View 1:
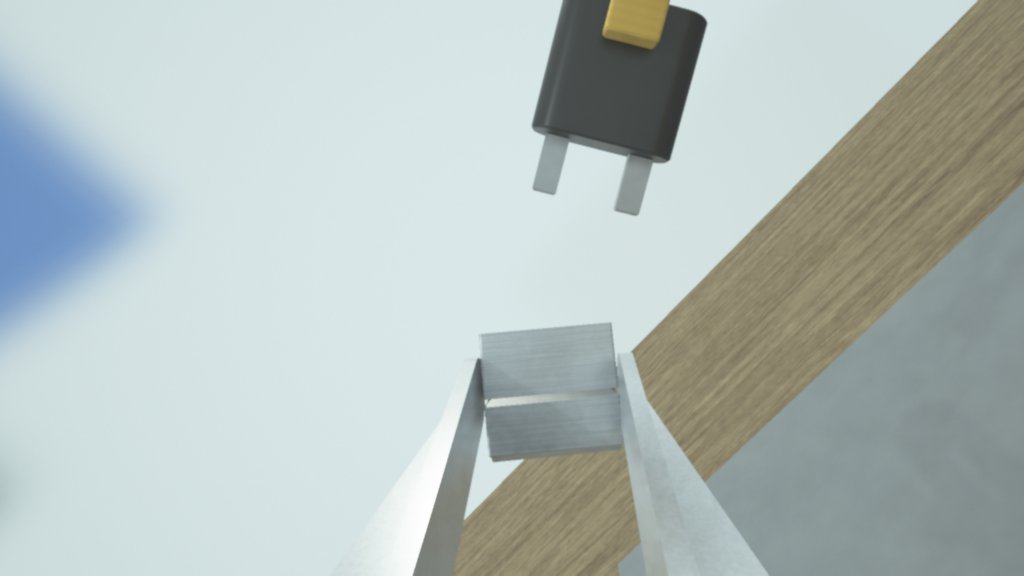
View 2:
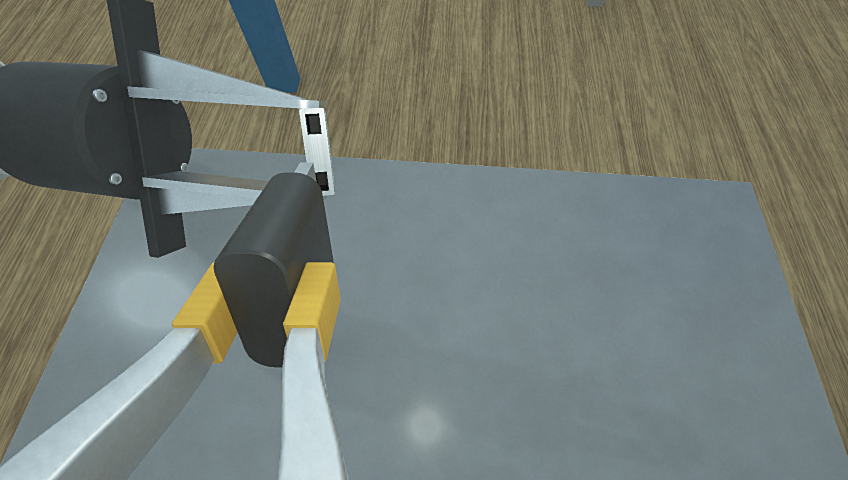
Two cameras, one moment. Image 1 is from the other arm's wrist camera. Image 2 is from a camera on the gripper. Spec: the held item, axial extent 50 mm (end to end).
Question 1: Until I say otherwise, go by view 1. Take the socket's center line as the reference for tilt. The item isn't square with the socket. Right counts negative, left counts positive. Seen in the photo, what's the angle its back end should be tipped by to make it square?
20°
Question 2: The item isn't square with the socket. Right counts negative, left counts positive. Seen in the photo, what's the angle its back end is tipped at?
-20°
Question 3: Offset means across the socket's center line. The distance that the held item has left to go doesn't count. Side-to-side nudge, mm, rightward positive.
-13.4 mm
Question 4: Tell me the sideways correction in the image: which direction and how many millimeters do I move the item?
Left, 13.4 mm
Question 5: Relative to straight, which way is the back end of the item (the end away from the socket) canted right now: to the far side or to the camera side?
Camera side
